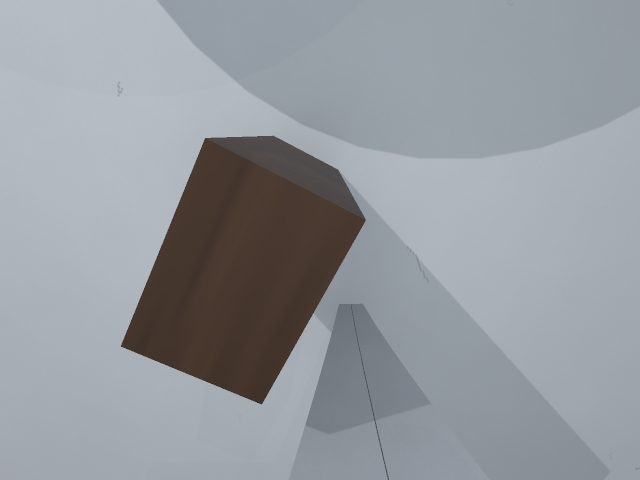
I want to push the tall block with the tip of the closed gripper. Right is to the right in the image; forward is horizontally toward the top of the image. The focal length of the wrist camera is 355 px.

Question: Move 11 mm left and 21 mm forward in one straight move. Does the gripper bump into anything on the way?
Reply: Yes

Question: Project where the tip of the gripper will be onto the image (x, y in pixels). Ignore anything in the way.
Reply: [317, 256]

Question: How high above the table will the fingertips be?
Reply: 5 mm

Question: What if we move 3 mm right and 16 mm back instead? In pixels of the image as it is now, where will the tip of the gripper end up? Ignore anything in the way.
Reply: [356, 353]
